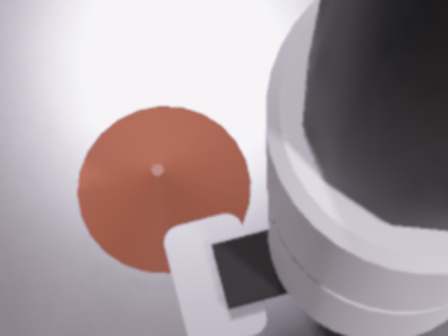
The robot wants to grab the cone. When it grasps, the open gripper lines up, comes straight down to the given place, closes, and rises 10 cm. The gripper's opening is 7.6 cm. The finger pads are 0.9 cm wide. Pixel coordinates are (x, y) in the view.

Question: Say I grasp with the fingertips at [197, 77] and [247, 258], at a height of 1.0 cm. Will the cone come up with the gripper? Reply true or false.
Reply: false
